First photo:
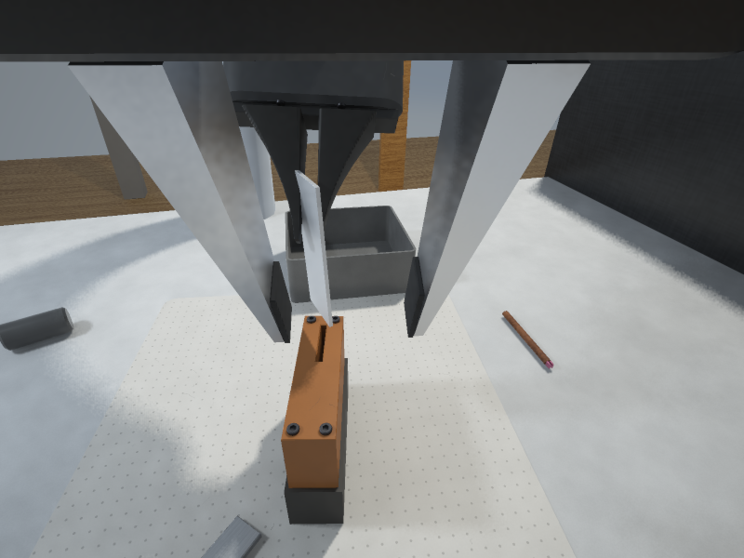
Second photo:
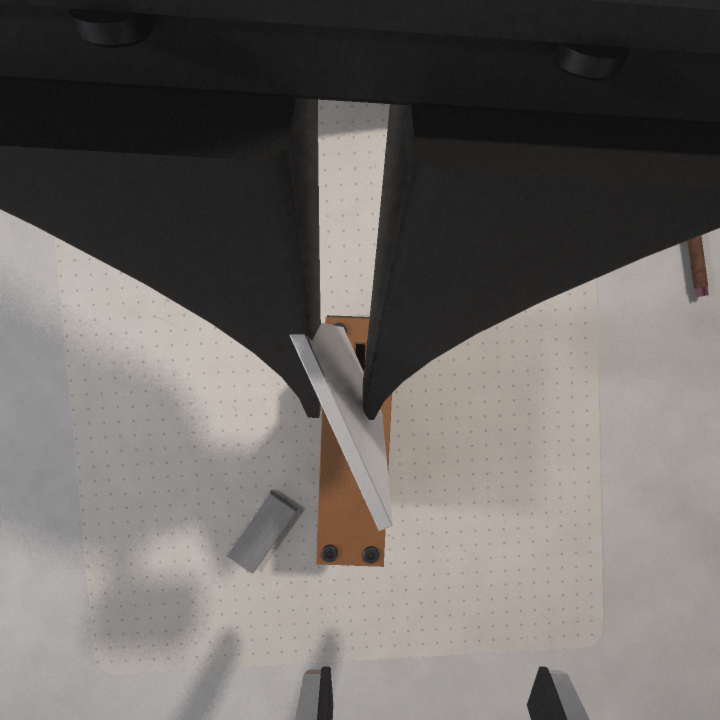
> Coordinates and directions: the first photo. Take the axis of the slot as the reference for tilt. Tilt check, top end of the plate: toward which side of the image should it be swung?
Right
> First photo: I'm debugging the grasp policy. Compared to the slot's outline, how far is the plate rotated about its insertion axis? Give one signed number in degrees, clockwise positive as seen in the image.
-27°
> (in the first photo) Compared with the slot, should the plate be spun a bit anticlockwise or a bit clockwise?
clockwise
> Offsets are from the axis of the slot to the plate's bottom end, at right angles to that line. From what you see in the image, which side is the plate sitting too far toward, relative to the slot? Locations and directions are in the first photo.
The right
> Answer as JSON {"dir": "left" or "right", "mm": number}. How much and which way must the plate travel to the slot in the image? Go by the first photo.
{"dir": "left", "mm": 1.0}
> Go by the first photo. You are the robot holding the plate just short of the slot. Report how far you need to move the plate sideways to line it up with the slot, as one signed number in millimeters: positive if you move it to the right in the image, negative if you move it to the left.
-1.0 mm
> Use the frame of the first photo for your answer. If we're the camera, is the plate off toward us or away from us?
away from us
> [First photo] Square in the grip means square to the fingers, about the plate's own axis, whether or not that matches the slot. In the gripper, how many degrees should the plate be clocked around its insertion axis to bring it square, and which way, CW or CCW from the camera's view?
27° CW
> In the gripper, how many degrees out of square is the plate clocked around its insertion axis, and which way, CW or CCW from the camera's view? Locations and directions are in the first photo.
27° CCW
